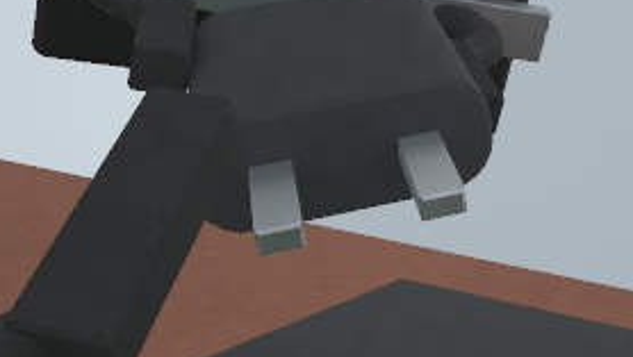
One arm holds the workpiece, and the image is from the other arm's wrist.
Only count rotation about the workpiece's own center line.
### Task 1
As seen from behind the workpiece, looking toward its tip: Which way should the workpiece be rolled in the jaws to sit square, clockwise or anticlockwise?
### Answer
anticlockwise
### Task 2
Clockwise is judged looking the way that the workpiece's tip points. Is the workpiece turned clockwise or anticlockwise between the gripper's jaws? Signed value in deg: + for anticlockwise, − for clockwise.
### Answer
-20
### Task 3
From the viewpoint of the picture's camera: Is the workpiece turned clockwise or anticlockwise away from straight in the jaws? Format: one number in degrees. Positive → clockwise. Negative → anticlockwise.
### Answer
-20
